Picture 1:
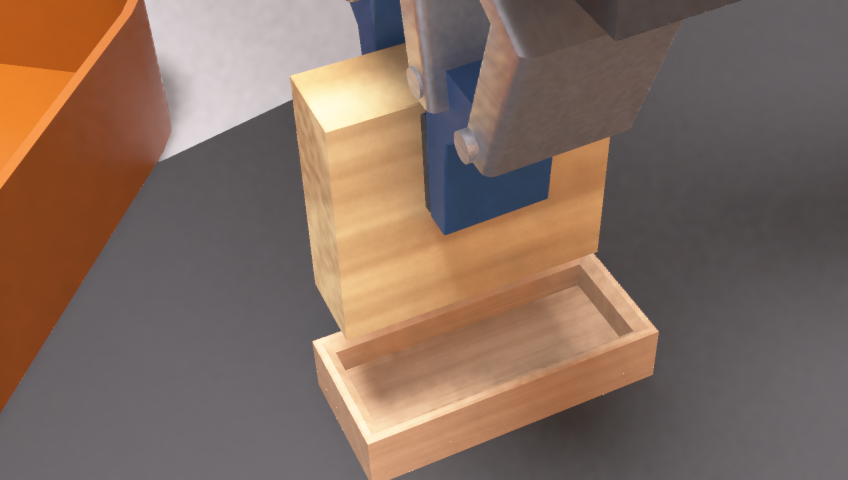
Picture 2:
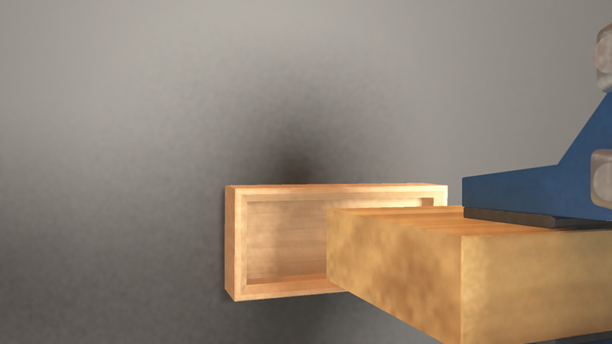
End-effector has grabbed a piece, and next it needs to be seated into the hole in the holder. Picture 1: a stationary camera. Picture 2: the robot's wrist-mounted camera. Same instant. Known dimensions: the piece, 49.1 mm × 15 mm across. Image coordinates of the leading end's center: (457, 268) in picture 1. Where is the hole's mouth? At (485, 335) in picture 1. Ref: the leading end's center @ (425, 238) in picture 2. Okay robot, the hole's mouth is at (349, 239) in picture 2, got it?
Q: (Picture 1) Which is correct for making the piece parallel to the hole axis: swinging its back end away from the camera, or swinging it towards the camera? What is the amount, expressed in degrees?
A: Away, 1°

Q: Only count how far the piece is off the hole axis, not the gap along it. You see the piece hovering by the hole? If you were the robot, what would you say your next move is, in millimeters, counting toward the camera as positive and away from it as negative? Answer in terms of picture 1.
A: -6.8 mm

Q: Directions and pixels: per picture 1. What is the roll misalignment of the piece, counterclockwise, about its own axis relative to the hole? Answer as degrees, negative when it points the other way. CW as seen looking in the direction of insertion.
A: 0

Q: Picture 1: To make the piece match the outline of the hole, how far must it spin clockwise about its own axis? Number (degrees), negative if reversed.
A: 0

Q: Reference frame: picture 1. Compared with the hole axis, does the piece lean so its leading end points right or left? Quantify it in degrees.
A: Left, 1°
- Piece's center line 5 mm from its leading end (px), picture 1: (457, 248)
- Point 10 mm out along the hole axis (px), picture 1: (485, 299)
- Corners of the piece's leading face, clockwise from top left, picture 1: (315, 284), (556, 202), (597, 252), (346, 341)
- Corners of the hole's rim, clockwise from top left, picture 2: (248, 202), (437, 197), (436, 271), (248, 287)
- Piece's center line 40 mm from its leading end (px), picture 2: (569, 272)
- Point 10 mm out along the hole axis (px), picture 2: (366, 245)
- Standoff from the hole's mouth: 25.2 mm
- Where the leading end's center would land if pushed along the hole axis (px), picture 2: (374, 224)
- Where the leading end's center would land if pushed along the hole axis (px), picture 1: (459, 361)
